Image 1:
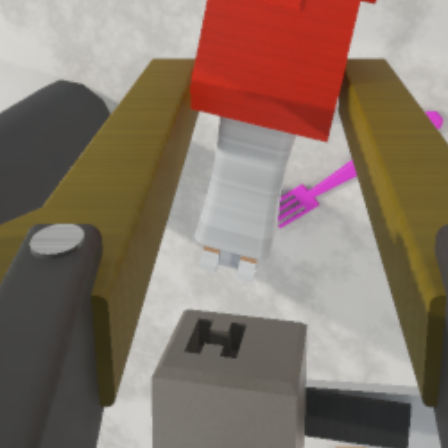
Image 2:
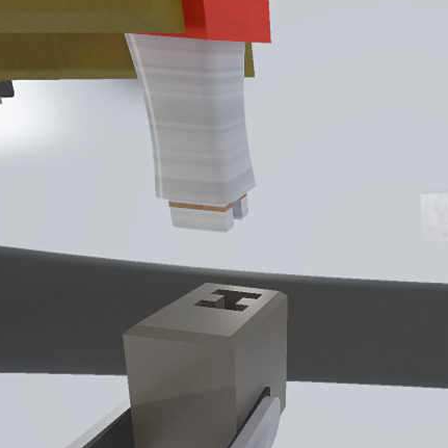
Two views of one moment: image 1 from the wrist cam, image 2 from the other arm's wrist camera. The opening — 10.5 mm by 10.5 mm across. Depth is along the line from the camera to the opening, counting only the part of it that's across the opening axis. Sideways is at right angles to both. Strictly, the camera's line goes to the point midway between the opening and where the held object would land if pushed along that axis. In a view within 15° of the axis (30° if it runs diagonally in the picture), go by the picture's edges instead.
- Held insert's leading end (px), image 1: (230, 262)
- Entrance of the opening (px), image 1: (216, 337)
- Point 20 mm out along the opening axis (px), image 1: (217, 245)
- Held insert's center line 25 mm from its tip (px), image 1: (256, 143)
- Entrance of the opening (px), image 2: (229, 299)
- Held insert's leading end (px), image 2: (212, 220)
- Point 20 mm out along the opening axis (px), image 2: (227, 206)
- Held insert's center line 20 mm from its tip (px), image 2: (198, 113)
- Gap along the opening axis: 17.5 mm
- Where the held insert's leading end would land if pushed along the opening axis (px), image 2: (216, 303)
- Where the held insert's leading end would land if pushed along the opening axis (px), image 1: (229, 344)
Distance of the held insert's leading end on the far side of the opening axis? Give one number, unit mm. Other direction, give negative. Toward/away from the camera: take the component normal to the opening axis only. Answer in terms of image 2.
-2.1
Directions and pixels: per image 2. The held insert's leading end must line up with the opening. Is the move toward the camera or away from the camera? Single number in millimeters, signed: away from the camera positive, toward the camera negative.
2.1
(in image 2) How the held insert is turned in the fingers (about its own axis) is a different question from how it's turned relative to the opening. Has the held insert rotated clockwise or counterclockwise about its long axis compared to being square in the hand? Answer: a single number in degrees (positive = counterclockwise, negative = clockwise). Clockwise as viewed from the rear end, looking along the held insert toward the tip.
-7
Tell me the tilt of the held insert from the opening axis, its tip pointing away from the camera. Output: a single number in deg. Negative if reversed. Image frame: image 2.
10
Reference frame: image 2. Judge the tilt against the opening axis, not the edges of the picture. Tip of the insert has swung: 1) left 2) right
2
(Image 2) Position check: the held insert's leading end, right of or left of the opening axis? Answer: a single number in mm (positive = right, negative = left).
-2.7
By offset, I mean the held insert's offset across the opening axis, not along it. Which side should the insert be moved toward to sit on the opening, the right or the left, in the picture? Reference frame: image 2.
right
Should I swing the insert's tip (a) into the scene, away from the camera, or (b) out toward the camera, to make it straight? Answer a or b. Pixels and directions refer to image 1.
b
